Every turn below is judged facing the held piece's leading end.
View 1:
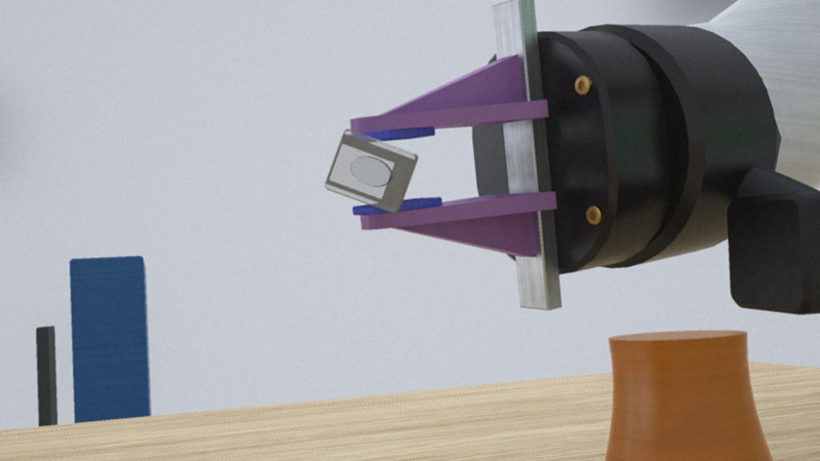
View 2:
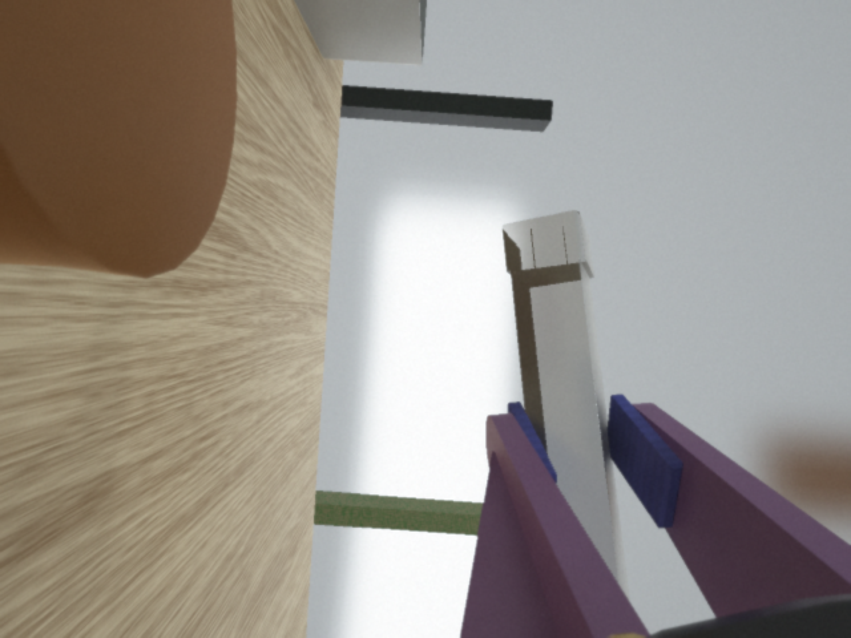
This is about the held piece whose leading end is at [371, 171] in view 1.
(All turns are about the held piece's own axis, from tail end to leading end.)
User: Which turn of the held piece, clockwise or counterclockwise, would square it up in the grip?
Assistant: Counterclockwise
